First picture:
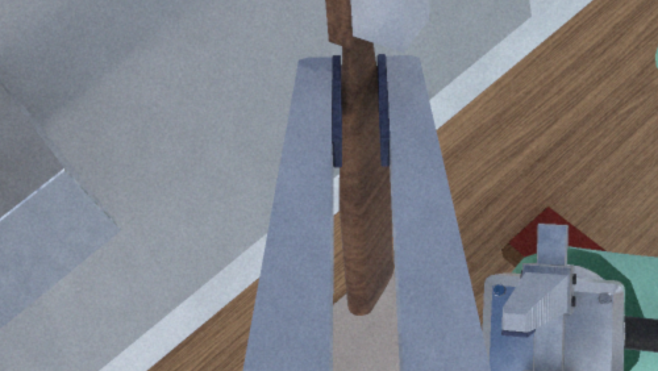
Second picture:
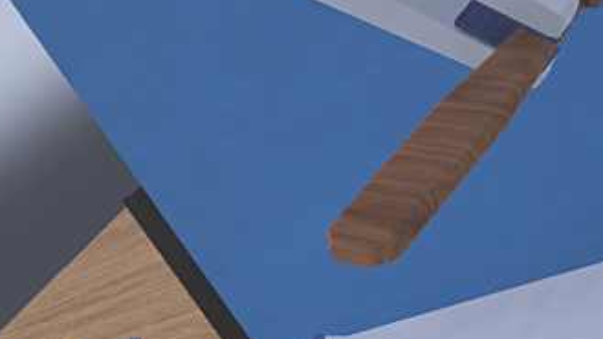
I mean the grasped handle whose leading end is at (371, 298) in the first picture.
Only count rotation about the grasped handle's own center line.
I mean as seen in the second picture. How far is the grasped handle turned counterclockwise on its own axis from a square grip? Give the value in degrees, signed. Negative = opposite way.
30.1
